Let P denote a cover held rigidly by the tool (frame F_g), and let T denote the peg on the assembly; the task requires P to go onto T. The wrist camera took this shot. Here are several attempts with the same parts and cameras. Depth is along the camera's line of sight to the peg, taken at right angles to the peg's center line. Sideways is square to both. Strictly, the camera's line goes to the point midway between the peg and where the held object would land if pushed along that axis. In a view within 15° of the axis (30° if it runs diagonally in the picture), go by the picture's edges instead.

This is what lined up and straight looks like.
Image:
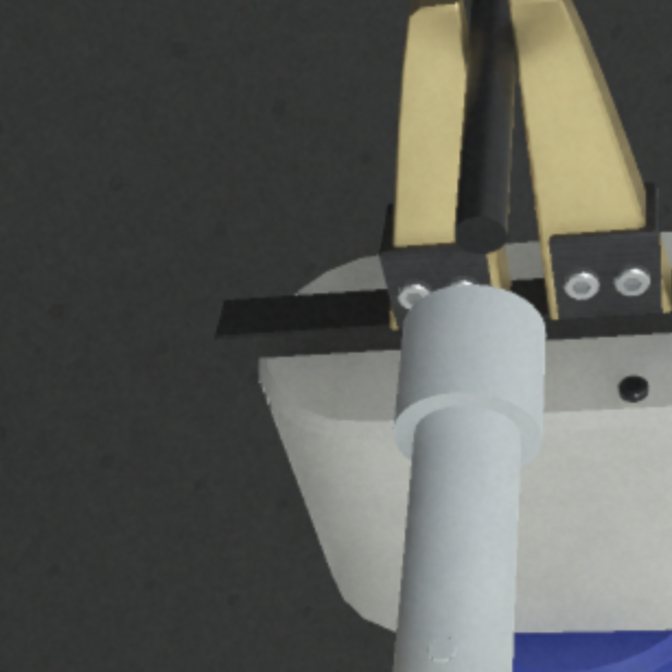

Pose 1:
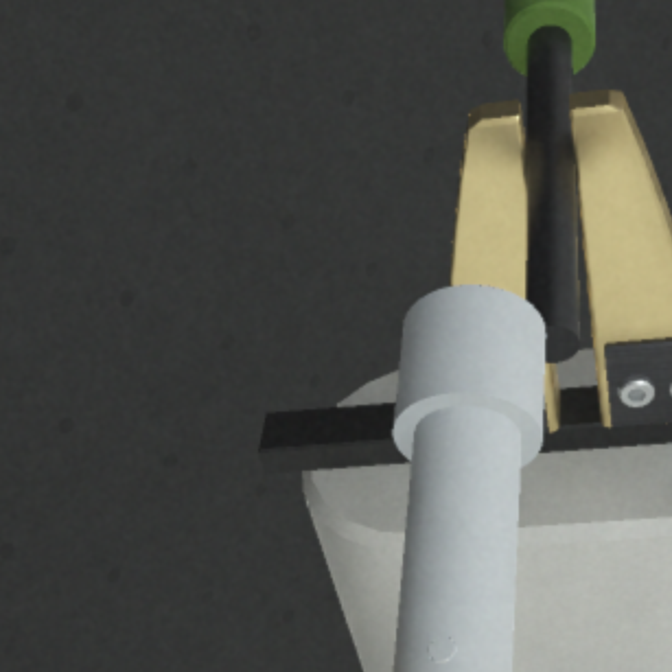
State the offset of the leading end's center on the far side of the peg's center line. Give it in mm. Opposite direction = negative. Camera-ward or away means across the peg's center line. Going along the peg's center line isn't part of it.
-5.0
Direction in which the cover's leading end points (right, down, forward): [0.07, -0.86, 0.50]

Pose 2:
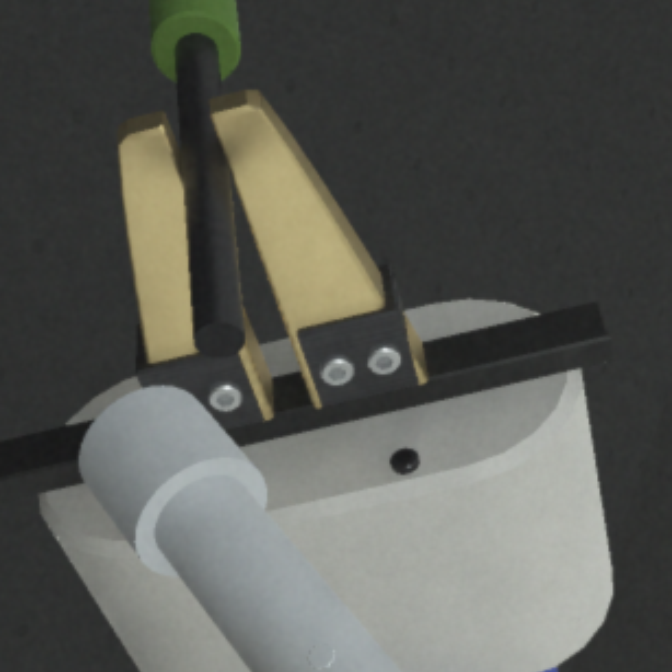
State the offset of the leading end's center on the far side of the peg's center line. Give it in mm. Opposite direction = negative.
1.6
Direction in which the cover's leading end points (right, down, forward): [-0.56, -0.60, 0.58]

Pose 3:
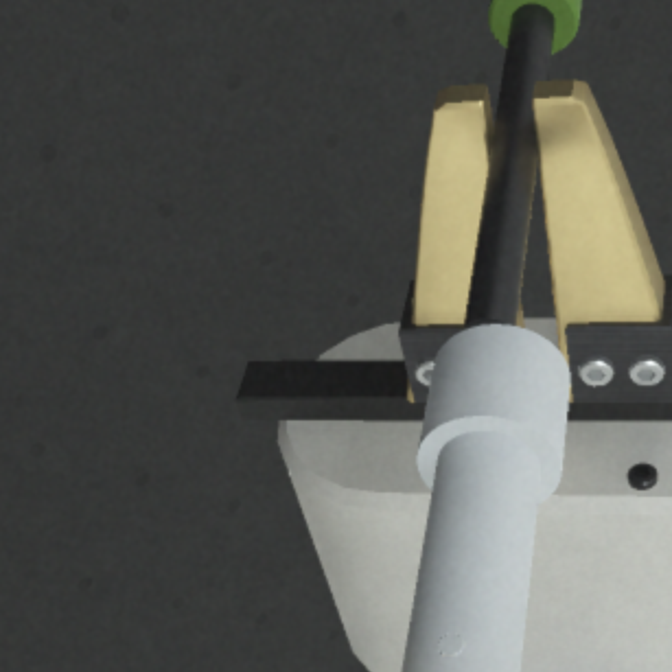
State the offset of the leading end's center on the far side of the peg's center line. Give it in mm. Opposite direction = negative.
-0.9
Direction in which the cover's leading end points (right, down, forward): [0.13, -0.77, 0.62]

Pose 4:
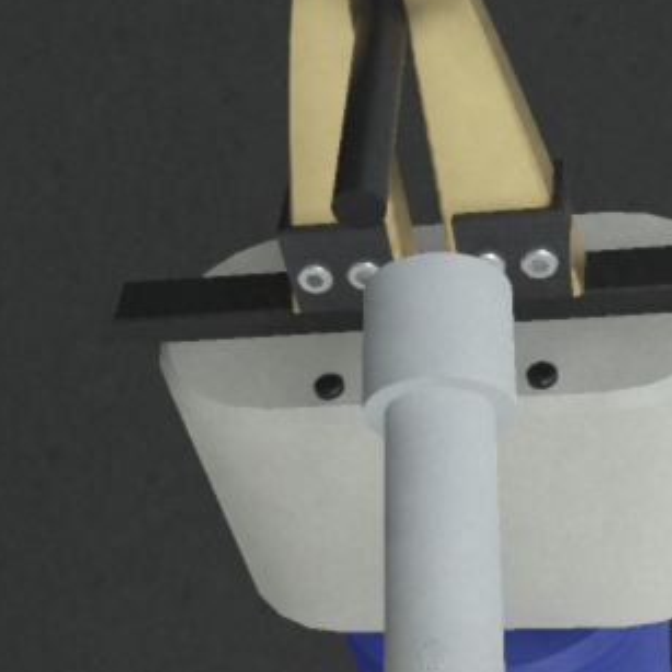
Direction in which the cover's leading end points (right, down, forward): [-0.01, -0.93, 0.38]

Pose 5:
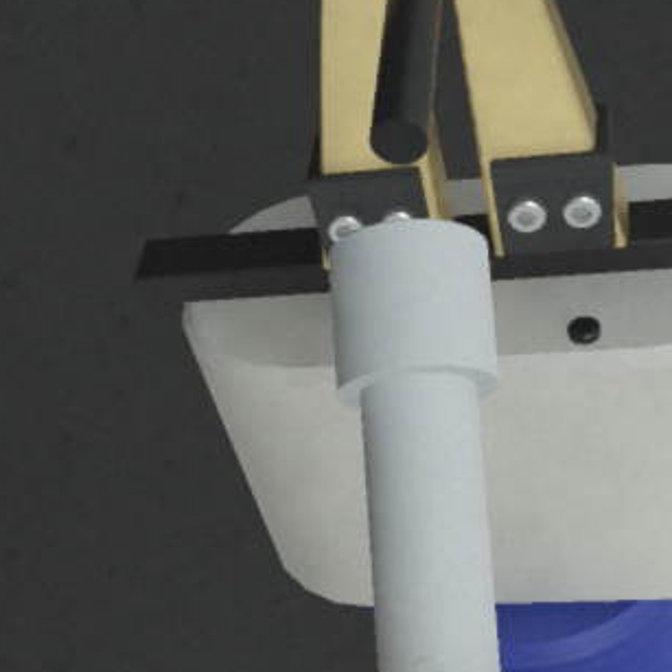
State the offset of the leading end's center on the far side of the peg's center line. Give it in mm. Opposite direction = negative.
0.8
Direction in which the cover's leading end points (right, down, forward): [-0.07, -0.98, 0.18]

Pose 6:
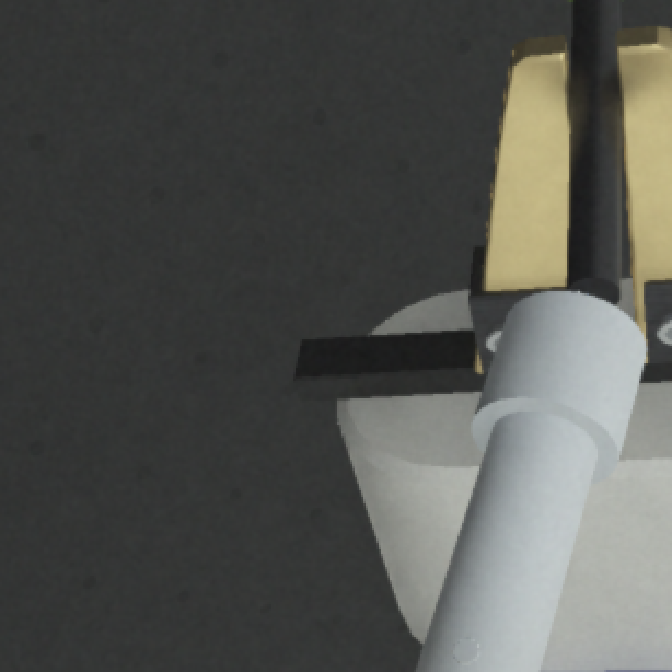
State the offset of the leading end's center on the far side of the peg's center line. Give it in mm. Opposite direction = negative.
-2.4
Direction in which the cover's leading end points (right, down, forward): [0.28, -0.84, 0.47]

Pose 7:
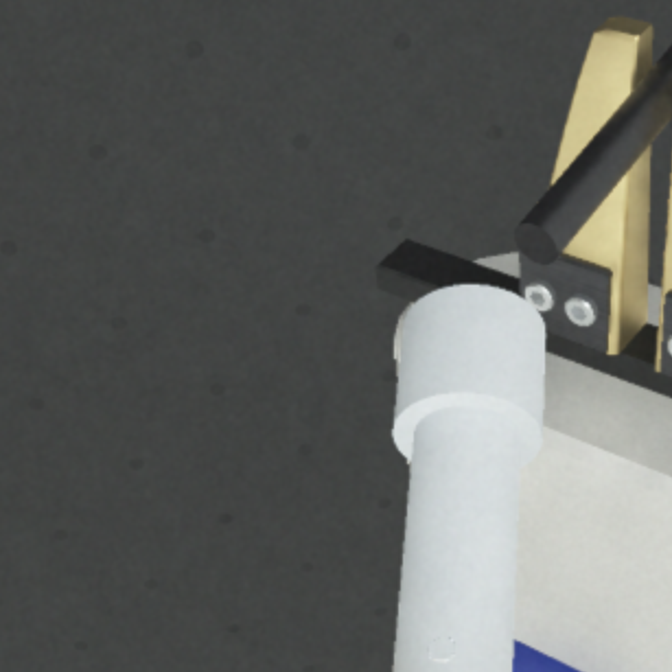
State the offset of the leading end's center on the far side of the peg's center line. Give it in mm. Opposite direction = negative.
-7.1
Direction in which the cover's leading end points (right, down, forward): [0.07, -0.86, 0.50]
